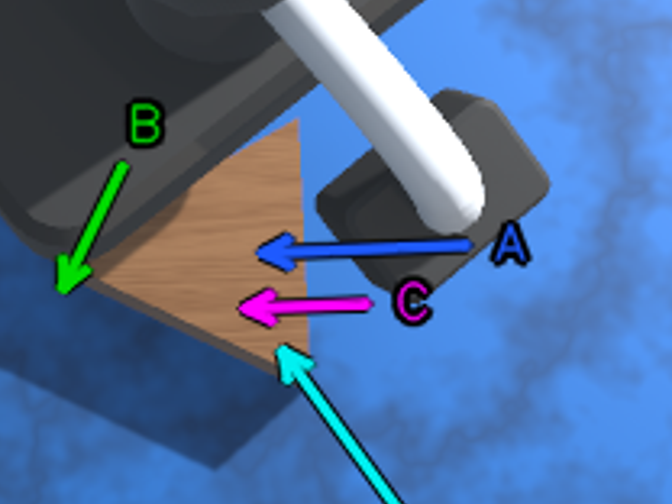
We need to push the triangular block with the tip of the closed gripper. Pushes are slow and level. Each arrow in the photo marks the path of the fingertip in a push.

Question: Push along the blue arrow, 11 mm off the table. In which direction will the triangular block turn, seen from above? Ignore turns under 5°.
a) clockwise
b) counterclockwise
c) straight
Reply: c
